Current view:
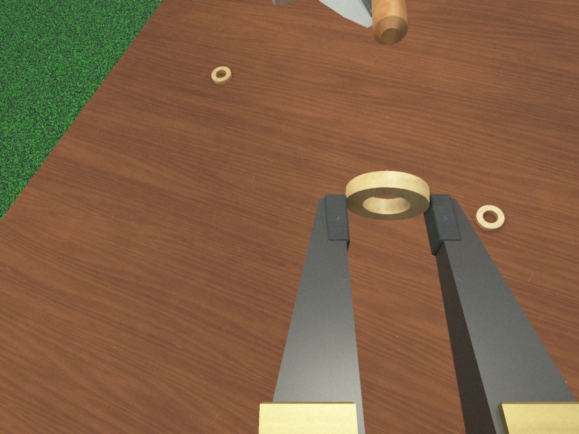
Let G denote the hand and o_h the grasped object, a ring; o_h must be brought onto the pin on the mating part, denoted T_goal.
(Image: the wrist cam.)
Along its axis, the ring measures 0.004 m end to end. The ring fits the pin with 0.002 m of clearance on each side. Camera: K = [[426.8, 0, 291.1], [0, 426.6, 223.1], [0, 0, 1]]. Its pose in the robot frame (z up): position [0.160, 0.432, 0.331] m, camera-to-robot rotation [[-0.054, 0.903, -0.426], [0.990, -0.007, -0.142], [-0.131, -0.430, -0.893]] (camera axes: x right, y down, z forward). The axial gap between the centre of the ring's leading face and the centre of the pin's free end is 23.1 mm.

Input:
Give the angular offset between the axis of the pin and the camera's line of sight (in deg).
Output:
39°
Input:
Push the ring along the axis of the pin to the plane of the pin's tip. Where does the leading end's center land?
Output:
(383, 121)
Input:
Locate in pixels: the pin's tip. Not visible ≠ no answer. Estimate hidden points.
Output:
(390, 36)
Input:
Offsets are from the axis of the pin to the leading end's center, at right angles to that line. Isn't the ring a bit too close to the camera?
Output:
No
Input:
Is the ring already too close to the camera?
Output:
No
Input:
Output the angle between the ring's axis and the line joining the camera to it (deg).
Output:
64°
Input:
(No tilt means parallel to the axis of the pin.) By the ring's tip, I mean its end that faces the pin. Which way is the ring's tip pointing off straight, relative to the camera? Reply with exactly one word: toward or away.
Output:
toward
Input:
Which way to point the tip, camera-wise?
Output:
Away from the camera.
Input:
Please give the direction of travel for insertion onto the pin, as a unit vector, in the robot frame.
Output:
[-1.00, 0.00, -0.04]
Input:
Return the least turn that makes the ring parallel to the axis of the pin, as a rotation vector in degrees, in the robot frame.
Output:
[0, -7, 4]
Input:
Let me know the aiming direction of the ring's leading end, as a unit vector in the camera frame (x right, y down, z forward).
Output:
[0.11, -0.93, 0.35]
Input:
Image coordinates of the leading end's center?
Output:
(386, 189)
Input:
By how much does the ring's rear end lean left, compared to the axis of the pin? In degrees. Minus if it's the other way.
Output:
4
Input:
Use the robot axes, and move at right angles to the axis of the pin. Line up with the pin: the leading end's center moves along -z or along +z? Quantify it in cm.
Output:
+z, 2.8 cm
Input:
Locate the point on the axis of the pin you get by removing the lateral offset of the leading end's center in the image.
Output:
(396, 114)
